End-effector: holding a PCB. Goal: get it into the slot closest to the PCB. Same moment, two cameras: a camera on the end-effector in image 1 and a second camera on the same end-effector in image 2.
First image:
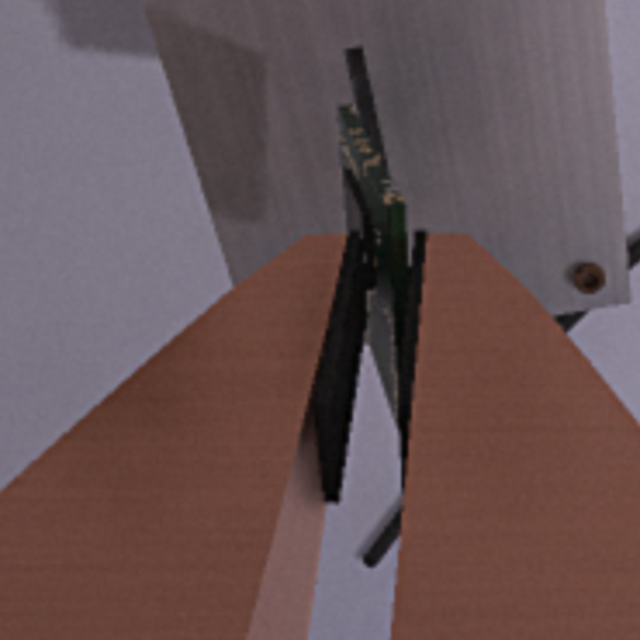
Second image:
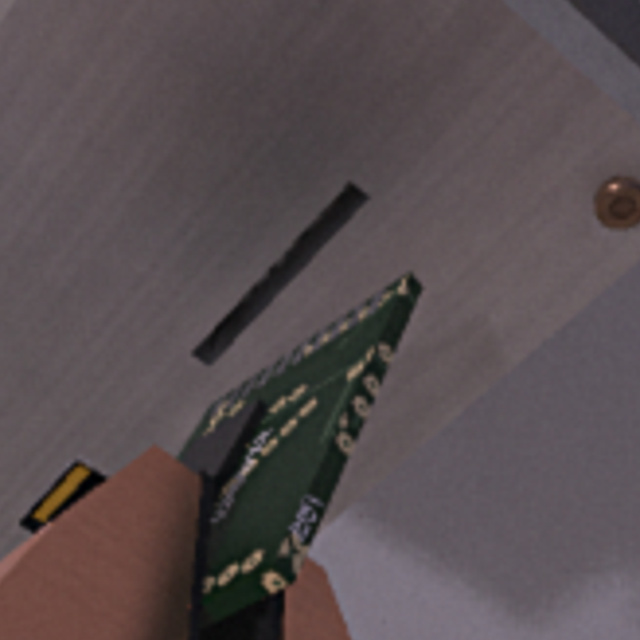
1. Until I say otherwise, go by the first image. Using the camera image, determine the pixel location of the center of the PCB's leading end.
(350, 200)
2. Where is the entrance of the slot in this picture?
(372, 138)
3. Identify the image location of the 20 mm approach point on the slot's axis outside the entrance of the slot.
(366, 213)
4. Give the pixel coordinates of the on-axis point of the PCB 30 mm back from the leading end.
(396, 312)
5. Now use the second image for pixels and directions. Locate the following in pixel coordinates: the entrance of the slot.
(275, 280)
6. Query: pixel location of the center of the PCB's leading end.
(310, 348)
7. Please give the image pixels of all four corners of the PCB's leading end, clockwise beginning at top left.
(211, 403), (410, 270), (424, 286), (223, 416)
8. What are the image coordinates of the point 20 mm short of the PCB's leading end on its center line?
(226, 501)
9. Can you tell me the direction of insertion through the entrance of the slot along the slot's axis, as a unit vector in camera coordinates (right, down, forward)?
[0.06, -0.62, 0.78]
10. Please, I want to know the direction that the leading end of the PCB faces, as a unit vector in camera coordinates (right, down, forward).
[0.27, -0.55, 0.79]
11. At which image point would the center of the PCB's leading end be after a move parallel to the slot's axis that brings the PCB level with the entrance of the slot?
(319, 277)
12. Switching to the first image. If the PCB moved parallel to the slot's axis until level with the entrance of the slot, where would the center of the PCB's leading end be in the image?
(355, 161)
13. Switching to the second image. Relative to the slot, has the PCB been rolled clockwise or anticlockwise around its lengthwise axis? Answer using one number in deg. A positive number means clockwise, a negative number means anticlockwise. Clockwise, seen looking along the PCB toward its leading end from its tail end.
8.3
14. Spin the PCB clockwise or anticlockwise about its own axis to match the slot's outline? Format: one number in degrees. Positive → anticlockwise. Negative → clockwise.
8.3
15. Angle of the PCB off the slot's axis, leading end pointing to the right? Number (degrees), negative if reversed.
12.8
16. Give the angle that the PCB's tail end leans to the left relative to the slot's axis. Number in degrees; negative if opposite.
12.8
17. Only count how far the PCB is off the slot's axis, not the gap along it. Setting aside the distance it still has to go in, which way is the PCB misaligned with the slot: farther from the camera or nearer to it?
Nearer
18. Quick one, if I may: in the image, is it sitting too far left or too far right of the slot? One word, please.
right
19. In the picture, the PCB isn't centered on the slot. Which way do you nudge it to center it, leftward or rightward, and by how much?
Leftward, 3.8 mm
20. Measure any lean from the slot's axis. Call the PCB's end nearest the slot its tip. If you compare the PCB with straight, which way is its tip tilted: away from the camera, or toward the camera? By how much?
Away from the camera, 1.9 degrees
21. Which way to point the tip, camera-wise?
Toward the camera.
